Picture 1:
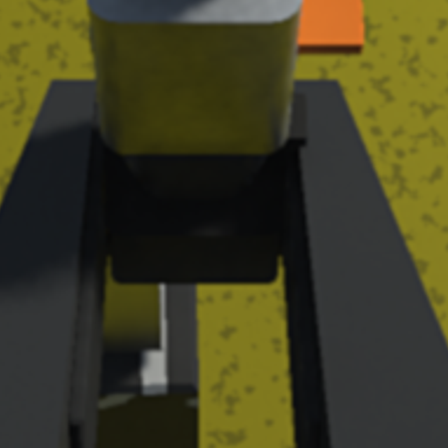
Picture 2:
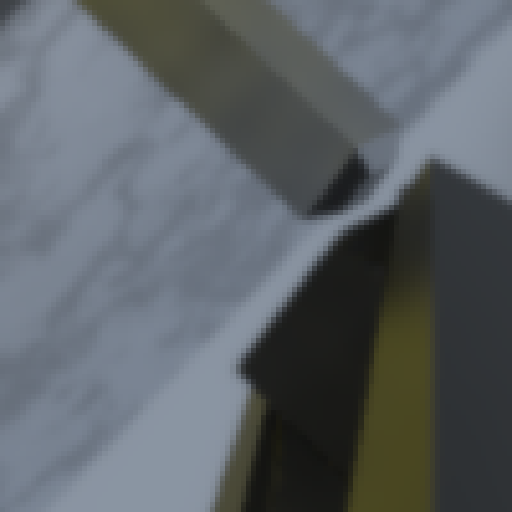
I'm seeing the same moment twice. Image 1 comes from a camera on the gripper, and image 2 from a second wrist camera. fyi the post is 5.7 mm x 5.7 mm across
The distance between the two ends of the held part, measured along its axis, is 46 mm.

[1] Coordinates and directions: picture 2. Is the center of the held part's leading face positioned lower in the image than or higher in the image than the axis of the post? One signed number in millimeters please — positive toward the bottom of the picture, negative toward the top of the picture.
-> 5.1

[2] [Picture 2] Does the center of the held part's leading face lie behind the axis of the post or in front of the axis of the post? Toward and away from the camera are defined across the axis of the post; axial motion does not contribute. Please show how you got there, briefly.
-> Picture 2: leading end at (330, 276), post at (368, 187)
Picture 1: leading end at (194, 207), post at (115, 209)
Let g be the gap along the axis, d the offset away from picture 2's camera, and s the offset downward in picture 2
s ≈ 5.1 mm
In picture 2 it looks 1.9 mm out along the axis: 0.98 g + 0.2 d = 1.9
In picture 1 it looks -0.5 mm out along the axis: 0.37 g + 0.76 d - 0.54 s = -0.5
Solving: g = 1.5 mm, d = 2.2 mm
Final answer: Behind

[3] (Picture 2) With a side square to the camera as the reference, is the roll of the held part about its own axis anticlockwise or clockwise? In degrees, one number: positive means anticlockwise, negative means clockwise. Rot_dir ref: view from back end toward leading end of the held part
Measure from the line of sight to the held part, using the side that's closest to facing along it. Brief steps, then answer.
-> Across its leading end, its midline runs from (277, 344) to (385, 205)
Square to the camera, that would run from (260, 349) to (400, 203)
So it's rolled about 30° anticlockwise
Final answer: 30
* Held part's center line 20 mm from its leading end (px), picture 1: (194, 82)
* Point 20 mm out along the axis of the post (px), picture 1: (103, 86)
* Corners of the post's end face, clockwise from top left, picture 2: (371, 173), (397, 160), (366, 201), (339, 215)
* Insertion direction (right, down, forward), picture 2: [-0.72, -0.66, 0.23]
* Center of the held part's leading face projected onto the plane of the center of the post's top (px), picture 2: (312, 258)
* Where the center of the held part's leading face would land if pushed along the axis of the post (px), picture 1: (194, 215)

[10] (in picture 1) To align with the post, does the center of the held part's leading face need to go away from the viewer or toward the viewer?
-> Away
